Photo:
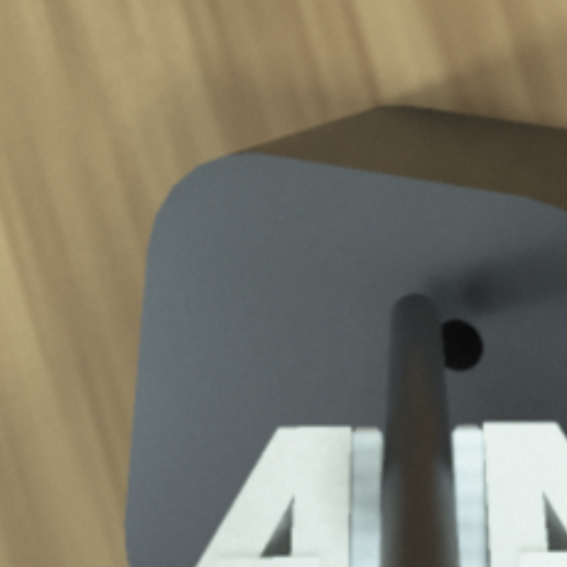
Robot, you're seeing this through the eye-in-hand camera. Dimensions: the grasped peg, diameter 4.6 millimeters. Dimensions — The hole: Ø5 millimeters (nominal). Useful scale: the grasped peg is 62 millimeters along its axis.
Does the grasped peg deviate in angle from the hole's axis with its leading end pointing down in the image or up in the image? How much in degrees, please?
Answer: Up, 1°

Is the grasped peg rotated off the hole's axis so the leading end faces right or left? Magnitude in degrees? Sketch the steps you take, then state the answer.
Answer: Leading end at (415, 317)
30 mm back along its center line: (417, 436)
If it were straight, that would be at (284, 421)
The difference has a component of 125.8 px right
At about 13.26 px/mm, that's 125.8 / 13.26 = 9.5 mm
Its tail end leans asin(9.5 / 30) = 18° that way, so its leading end points left
Answer: Left, 18°

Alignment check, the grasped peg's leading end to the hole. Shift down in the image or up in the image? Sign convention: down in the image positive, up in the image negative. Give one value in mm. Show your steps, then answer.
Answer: Leading end at (415, 317), hole at (457, 345)
Gap along the axis ≈ 3.4 mm
Pushed straight in, it lands at (426, 308)
Its miss has a component of 34.4 px up in the image
Scale that way ≈ 10.53 px/mm
Offset = 34.4 / 10.53 = 3.3 mm
Answer: +3.3
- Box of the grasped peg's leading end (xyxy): [389, 292, 440, 342]
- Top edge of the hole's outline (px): (457, 319)
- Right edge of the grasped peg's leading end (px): (440, 317)
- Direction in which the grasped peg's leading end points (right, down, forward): [-0.01, -0.09, 1.00]
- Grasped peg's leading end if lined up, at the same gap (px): (447, 355)
